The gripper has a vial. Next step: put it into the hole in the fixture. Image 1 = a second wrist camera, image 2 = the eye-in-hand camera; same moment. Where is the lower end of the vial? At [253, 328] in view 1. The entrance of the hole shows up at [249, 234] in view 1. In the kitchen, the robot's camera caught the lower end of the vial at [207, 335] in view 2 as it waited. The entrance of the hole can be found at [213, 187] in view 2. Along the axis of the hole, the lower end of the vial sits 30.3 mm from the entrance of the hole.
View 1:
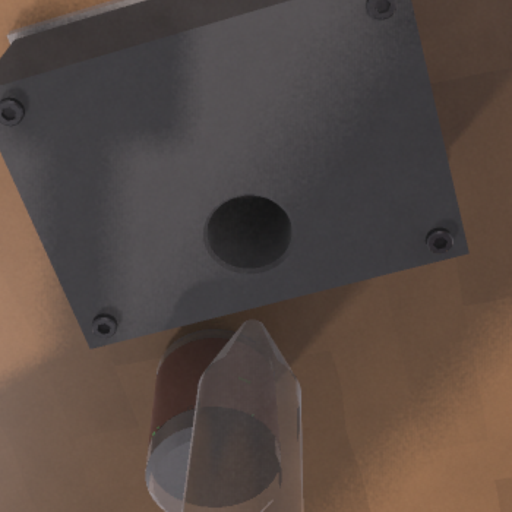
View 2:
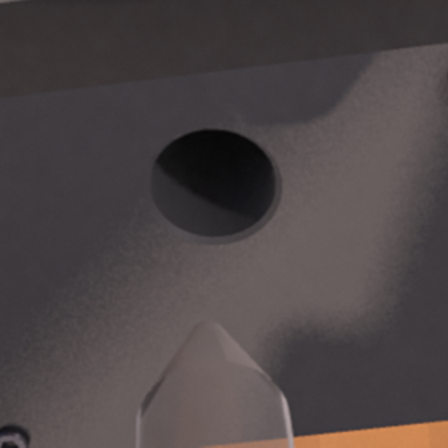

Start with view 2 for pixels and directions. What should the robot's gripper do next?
Tilt the vial's rear end 4° left and 3° to the far side, pivoting on its tip. Then push it straight in.
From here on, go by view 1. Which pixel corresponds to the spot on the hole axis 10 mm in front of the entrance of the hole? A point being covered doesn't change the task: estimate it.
[251, 262]
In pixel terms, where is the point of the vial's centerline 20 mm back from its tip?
[247, 420]
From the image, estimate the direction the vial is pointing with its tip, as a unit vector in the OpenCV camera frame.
[0.07, -0.41, 0.91]
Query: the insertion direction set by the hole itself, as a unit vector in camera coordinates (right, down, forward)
[0.00, -0.37, 0.93]
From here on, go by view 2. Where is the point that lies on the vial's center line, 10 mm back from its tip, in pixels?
[211, 394]
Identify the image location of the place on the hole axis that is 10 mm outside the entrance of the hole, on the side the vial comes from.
[210, 229]
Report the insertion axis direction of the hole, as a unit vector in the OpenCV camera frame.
[0.00, -0.37, 0.93]
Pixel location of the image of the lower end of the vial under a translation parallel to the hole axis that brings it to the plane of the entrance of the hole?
[214, 189]
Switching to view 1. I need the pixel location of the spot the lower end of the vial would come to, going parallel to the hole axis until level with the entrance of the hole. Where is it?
[248, 233]
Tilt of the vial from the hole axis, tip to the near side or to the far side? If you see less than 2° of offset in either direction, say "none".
Near side
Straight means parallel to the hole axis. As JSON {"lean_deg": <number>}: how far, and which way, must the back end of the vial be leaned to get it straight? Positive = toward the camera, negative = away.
{"lean_deg": 3}
